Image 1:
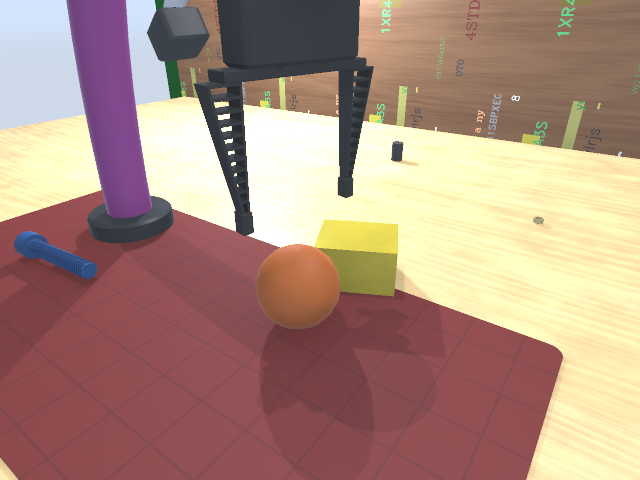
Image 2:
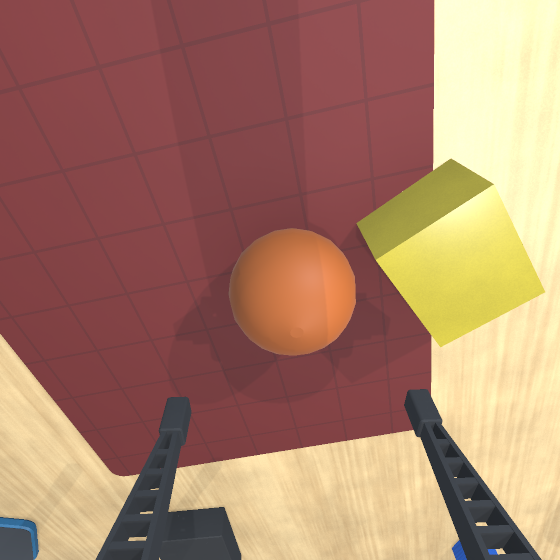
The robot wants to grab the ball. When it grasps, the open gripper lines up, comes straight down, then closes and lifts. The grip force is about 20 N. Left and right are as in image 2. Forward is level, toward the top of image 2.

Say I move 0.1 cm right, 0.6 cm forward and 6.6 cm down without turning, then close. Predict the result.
It's held firmly, and lifts cleanly.

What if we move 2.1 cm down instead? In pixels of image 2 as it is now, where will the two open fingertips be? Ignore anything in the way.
(198, 364) and (389, 358)

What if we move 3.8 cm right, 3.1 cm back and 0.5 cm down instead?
(289, 439) and (473, 432)

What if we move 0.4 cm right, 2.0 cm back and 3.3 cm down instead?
(215, 376) and (383, 371)

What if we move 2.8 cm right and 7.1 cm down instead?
(264, 295) and (413, 292)

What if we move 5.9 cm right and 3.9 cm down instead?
(332, 332) and (502, 327)

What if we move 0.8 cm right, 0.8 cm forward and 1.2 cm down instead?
(213, 365) and (418, 359)

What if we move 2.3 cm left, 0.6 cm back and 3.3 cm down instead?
(154, 356) and (331, 351)
